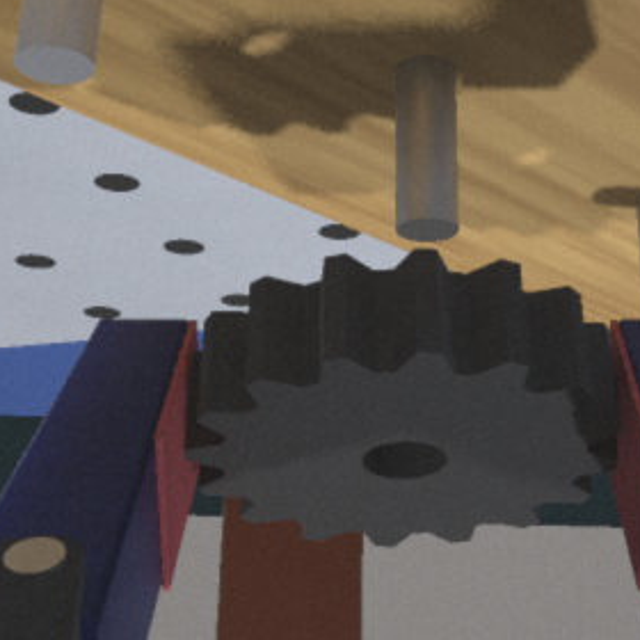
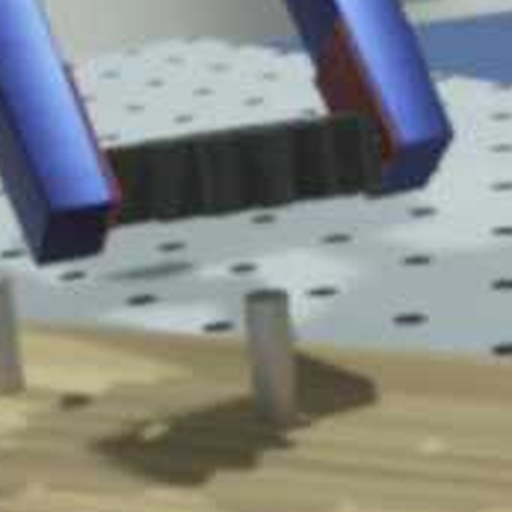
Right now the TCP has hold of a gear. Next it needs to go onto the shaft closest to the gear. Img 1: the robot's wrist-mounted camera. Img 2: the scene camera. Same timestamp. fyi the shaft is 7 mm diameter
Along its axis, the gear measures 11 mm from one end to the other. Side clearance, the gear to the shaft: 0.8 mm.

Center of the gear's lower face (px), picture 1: [402, 362]
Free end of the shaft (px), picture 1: [427, 230]
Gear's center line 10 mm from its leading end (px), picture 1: [404, 451]
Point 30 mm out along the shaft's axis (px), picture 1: [429, 507]
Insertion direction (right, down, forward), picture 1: [0.00, -0.88, 0.47]
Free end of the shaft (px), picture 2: [266, 295]
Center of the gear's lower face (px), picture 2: [239, 203]
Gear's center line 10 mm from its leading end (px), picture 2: [230, 137]
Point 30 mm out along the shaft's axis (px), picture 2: [249, 105]
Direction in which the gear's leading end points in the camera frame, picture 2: [0.14, 0.98, 0.11]
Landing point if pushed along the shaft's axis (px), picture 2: [248, 298]
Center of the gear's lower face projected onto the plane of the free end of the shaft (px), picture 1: [402, 228]
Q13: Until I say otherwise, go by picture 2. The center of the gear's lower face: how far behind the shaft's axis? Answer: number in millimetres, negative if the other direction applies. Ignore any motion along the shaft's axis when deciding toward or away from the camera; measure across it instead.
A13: -0.6
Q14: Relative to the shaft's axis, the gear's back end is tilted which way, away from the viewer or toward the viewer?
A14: Away
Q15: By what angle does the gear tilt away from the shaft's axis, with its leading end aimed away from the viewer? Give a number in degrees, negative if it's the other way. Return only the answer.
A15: -11
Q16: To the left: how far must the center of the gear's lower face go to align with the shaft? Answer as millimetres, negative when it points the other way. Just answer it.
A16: -2.7
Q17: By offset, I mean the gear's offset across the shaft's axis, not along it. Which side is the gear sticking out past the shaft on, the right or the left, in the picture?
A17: left
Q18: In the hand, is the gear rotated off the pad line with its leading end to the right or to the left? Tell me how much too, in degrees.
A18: Left, 1°
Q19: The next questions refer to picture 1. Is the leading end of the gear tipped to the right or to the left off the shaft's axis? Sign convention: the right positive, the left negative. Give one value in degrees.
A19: -1
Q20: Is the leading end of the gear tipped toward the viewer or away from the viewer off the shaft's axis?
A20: Away
